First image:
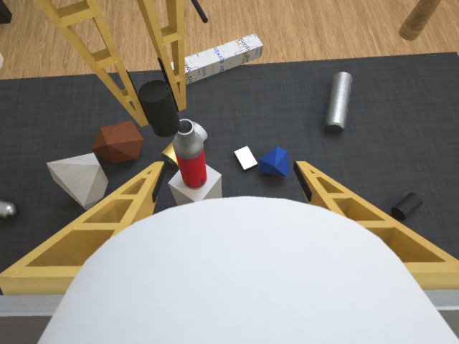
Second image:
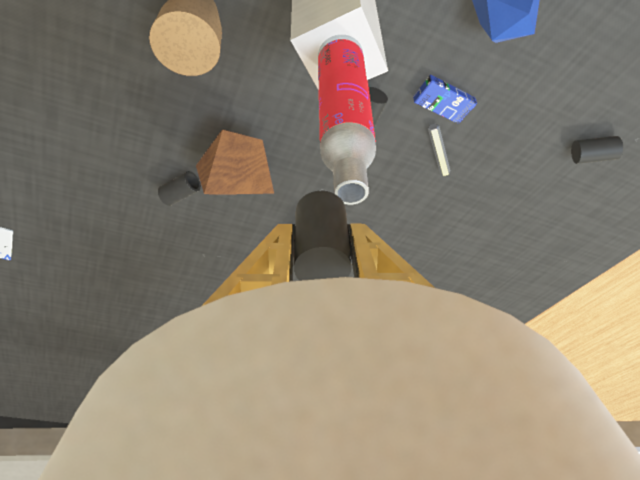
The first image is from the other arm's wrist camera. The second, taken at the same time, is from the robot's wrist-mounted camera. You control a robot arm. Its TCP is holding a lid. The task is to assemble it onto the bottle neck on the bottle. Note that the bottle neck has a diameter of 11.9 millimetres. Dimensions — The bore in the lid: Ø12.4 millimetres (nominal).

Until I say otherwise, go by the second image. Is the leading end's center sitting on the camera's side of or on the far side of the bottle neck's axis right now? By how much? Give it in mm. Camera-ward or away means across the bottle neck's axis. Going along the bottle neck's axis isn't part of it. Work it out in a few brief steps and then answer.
The second image: leading end at (320, 210), bottle neck at (351, 193)
The first image: leading end at (166, 126), bottle neck at (184, 126)
Let g be the gap along the axis, d the offset away from the second image's camera, and s the offset to the right in the second image
s ≈ -10.6 mm
In the second image it looks 4.9 mm out along the axis: 0.72 g + 0.69 d + 0.03 s = 4.9
In the first image it looks 1.8 mm out along the axis: 0.53 g - 0.8 d + 0.29 s = 1.8
Solving: g = 8.0 mm, d = -0.8 mm
Answer: camera's side, 0.8 mm
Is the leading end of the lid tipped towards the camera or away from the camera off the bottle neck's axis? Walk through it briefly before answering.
Leading end at (320, 210)
20 mm back along its center line: (322, 250)
If it were straight, that would be at (322, 259)
The difference has a component of 7.8 px towards the camera
At about 1.97 px/mm, that's 7.8 / 1.97 = 4.0 mm
Its rear end leans asin(4.0 / 20) = 12° that way, so its leading end points away from the camera
Answer: away
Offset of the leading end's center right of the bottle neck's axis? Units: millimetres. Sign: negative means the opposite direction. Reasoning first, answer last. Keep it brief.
Leading end at (320, 210), bottle neck at (351, 193)
Gap along the axis ≈ 7.9 mm
Pushed straight on, it lands at (320, 193)
Its miss has a component of 31.0 px left
Scale that way ≈ 2.92 px/mm
Offset = 31.0 / 2.92 = 10.6 mm
Answer: -10.6
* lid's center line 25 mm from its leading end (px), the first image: (155, 95)
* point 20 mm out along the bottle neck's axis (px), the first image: (180, 107)
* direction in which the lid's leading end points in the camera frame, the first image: [0.07, 0.55, 0.83]
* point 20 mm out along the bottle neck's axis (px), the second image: (355, 238)
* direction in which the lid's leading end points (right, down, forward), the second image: [-0.02, -0.64, 0.77]
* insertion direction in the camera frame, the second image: [-0.02, -0.78, 0.62]
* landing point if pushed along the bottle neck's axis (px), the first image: (168, 133)
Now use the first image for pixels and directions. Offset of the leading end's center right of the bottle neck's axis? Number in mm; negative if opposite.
-10.4
